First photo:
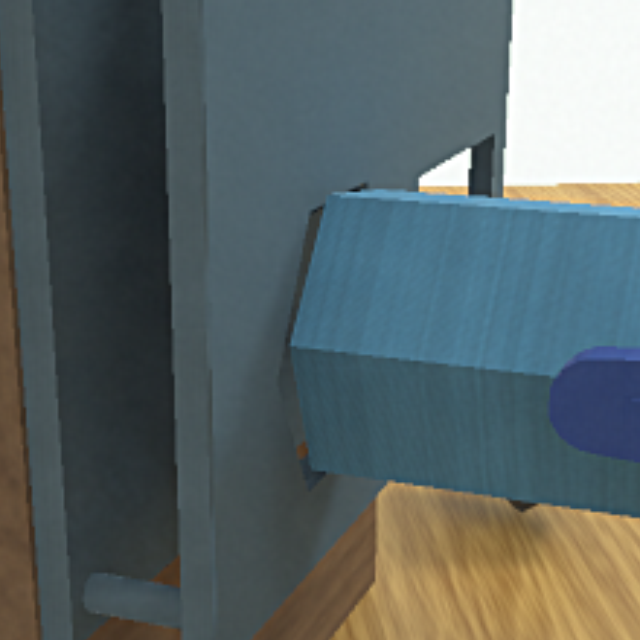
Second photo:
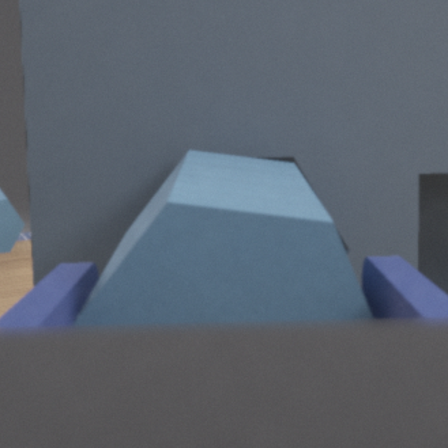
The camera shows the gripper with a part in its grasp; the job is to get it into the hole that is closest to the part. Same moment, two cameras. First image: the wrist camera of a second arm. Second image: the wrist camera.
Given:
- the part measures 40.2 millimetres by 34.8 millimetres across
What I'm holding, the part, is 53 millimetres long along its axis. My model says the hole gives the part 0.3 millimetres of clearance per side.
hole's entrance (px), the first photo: x=338, y=335
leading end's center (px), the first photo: x=345, y=326
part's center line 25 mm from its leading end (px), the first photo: x=534, y=346
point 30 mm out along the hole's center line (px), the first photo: x=562, y=359
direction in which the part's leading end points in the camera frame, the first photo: [-0.92, -0.14, 0.36]
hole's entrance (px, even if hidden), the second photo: x=239, y=252
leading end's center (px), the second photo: x=230, y=245
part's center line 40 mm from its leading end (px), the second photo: x=231, y=314
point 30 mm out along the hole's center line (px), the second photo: x=242, y=301
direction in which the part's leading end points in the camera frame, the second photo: [-0.01, -0.11, 0.99]
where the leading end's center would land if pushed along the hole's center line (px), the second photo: x=230, y=243
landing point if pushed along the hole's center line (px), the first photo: x=333, y=324

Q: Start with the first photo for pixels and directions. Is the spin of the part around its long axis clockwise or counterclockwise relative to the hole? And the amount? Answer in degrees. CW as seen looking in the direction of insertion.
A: clockwise, 8 deg

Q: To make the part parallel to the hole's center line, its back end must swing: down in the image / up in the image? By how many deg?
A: 0 deg
